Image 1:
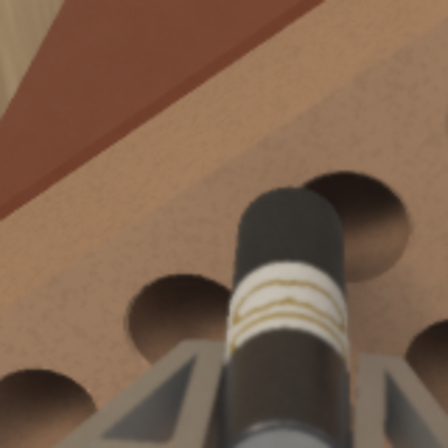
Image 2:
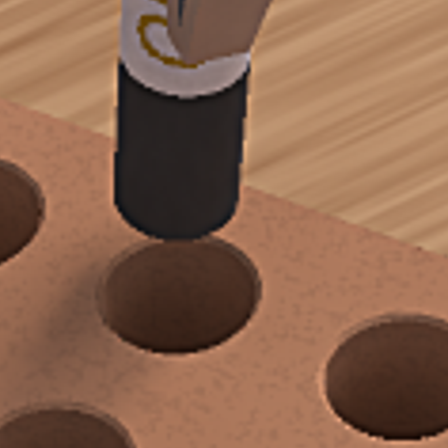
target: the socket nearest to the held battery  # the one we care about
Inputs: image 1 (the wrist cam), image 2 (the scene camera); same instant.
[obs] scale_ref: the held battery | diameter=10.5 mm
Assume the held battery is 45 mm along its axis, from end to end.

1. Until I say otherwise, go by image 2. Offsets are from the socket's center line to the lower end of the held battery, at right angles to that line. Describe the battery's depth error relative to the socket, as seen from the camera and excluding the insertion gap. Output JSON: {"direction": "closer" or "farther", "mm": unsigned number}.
{"direction": "farther", "mm": 6}
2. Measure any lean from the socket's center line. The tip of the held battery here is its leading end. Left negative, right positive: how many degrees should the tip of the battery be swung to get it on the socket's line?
6°
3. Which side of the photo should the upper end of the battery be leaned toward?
The left.
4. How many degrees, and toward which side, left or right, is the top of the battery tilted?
6 degrees, right
